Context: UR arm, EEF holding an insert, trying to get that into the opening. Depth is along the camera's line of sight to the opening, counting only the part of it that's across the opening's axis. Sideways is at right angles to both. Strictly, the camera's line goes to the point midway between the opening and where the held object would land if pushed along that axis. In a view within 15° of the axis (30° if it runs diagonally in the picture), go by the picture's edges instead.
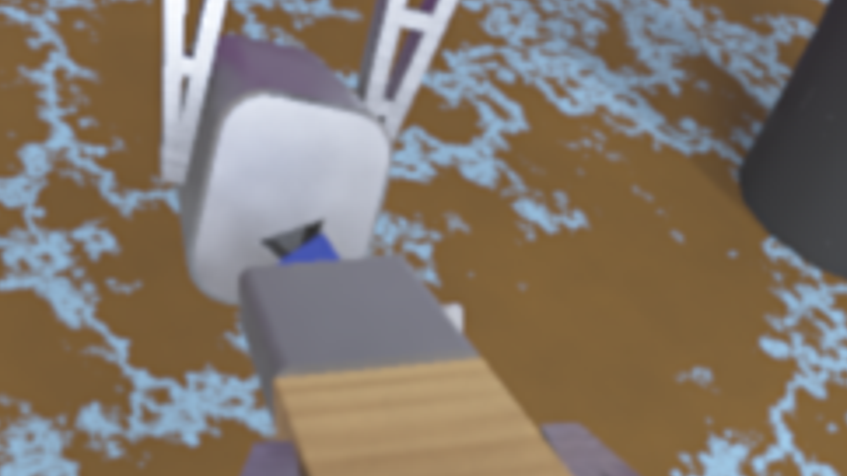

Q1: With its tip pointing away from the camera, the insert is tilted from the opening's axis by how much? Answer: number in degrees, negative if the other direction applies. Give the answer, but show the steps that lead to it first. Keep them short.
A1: Tip at (306, 263)
50 mm back along its center line: (393, 424)
If it were straight, that would be at (377, 421)
The difference has a component of 9.2 px further from the camera
At about 8.88 px/mm, that's 9.2 / 8.88 = 1.0 mm
Its tail end leans asin(1.0 / 50) = 1° that way, so its tip points nearer to the camera
So: -1
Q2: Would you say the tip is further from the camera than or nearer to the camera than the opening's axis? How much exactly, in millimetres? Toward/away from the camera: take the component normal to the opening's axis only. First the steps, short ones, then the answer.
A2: Tip at (306, 263), opening at (296, 249)
Gap along the axis ≈ 21.8 mm
Pushed straight in, it lands at (286, 218)
Its miss has a component of 32.2 px nearer to the camera
Scale that way ≈ 6.21 px/mm
Offset = 32.2 / 6.21 = 5.2 mm
So: Nearer, 5.2 mm
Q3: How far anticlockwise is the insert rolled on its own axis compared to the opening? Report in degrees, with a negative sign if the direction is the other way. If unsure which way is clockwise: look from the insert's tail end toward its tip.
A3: 15
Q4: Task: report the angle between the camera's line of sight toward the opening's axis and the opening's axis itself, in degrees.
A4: 19°
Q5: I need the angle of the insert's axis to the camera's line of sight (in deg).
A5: 21°
